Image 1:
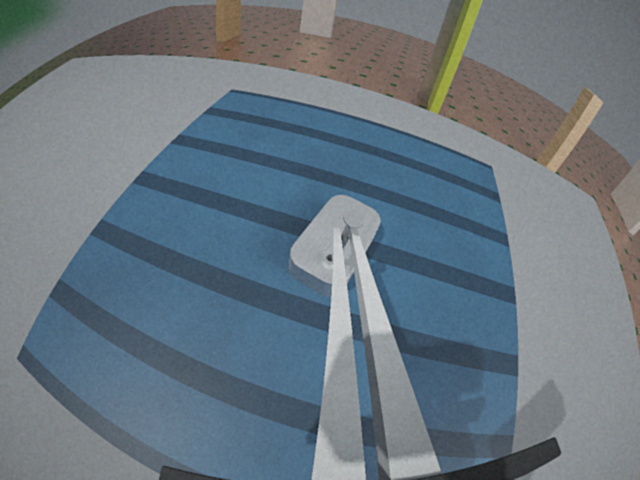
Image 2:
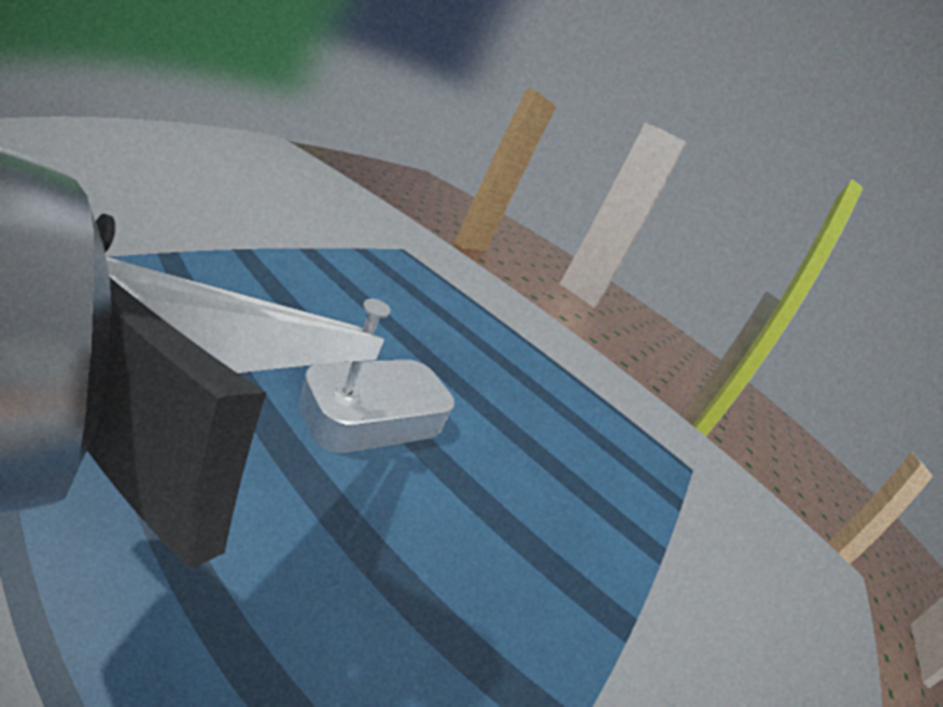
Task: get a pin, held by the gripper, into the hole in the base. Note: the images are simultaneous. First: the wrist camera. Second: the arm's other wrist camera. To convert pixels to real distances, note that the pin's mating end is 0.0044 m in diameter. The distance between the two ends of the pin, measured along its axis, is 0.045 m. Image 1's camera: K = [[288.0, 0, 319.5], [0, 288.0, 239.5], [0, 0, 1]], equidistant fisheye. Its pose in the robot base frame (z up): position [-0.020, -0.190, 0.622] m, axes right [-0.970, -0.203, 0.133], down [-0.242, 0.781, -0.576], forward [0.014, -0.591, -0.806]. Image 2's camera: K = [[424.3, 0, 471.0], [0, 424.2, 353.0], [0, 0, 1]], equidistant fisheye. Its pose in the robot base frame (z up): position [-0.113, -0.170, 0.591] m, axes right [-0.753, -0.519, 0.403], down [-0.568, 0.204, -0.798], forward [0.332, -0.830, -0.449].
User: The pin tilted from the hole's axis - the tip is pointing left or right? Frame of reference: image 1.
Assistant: Left
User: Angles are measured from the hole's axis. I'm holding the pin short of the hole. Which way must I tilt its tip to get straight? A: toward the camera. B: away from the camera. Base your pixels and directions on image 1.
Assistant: A
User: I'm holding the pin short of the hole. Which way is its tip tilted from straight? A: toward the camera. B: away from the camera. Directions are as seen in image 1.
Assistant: B
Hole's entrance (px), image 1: [330, 257]
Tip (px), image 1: [333, 261]
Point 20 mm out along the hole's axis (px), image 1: [336, 238]
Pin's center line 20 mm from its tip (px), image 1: [341, 244]
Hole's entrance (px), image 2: [347, 390]
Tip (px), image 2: [346, 394]
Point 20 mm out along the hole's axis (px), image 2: [360, 352]
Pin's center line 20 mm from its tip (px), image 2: [358, 358]
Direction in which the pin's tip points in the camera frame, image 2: [-0.41, 0.75, 0.52]
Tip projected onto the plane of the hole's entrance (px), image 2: [346, 395]
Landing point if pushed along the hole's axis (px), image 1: [332, 262]
